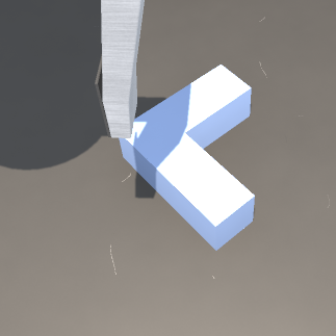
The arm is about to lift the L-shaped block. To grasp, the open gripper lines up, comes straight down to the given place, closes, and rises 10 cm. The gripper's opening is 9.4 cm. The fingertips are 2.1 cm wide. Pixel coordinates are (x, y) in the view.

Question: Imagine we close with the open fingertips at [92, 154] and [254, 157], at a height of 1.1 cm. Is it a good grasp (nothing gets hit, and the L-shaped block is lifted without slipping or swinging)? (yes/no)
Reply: yes
